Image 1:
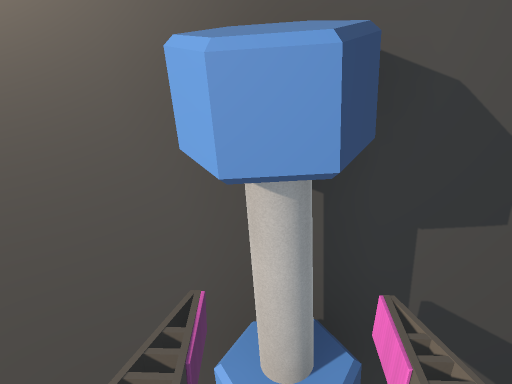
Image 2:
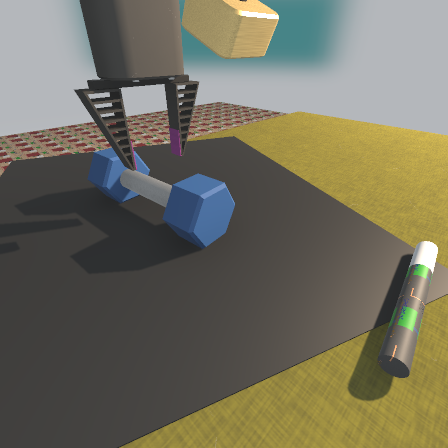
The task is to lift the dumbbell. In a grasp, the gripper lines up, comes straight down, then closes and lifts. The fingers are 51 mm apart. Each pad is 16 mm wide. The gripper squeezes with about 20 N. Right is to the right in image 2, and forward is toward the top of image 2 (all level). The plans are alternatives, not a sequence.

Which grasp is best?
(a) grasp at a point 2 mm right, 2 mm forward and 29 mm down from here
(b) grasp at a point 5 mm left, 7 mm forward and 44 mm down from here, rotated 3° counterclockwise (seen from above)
(b)

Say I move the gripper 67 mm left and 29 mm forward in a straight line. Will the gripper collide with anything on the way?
No

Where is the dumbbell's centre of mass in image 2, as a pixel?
[155, 190]

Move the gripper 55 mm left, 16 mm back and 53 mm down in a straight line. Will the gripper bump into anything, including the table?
Yes

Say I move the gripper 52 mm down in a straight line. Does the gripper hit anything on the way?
No.

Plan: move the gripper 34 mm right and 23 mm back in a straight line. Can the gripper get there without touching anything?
Yes
